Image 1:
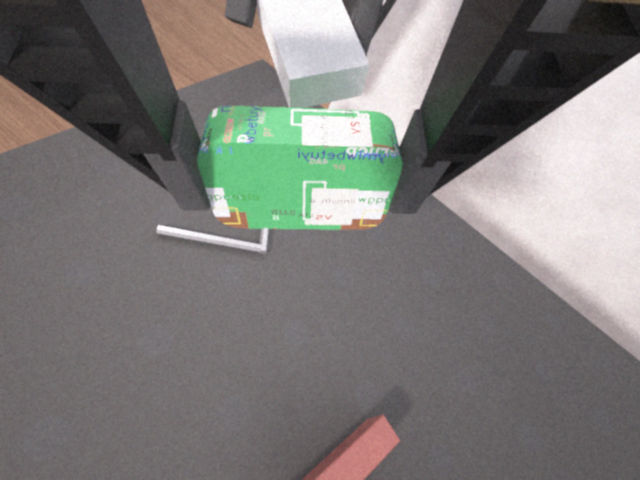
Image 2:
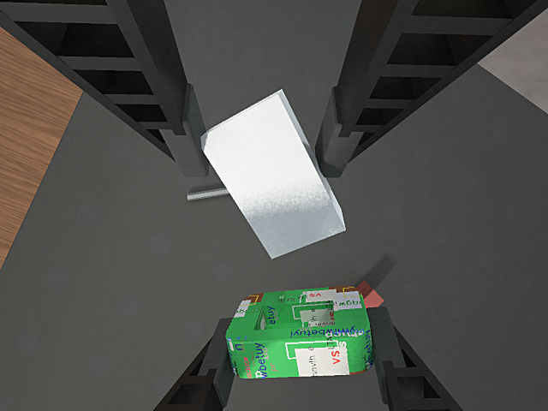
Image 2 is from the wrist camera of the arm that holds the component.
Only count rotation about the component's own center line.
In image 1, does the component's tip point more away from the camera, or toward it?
Toward
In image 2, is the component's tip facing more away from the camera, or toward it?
Away
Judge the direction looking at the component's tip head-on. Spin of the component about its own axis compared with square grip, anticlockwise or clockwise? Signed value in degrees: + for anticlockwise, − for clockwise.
8.6
